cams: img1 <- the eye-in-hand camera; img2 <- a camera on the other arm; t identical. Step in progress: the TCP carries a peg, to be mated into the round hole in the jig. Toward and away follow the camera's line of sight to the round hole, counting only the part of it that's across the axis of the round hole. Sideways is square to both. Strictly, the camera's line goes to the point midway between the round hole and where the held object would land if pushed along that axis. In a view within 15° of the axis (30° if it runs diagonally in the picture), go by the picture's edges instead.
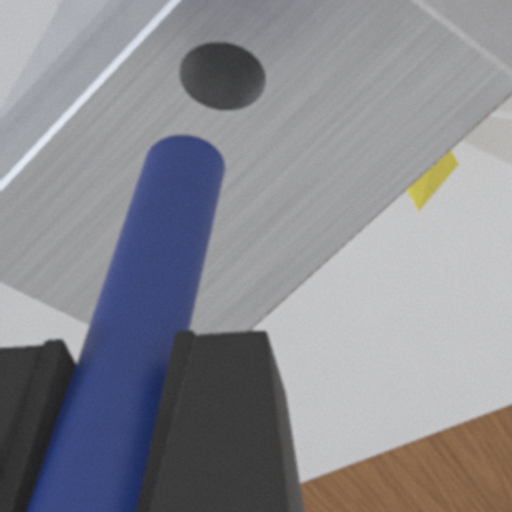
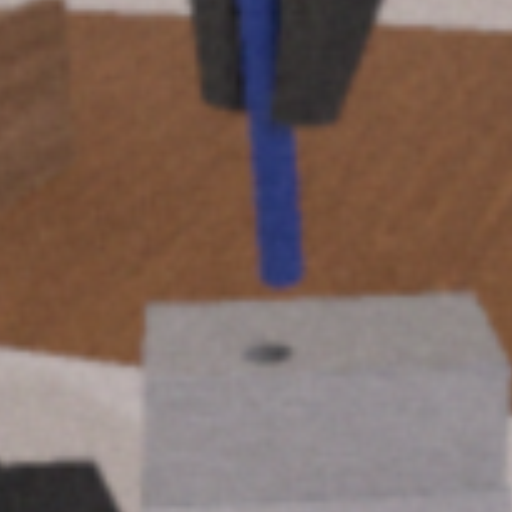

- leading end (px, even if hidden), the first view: (186, 161)
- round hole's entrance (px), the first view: (223, 77)
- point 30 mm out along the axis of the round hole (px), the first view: (181, 219)
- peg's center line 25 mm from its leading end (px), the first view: (149, 294)
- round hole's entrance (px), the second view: (268, 353)
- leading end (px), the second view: (281, 282)
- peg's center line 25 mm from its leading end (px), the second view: (274, 167)
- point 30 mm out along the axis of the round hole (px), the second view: (266, 218)
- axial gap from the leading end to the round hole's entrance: 16 mm
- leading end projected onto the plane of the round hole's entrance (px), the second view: (282, 353)
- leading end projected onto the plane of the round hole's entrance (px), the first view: (208, 90)
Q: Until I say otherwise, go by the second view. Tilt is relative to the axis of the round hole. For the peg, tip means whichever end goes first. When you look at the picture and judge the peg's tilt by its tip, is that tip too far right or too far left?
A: The tip is too far right.
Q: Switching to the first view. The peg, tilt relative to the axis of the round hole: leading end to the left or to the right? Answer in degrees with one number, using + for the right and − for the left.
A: -1
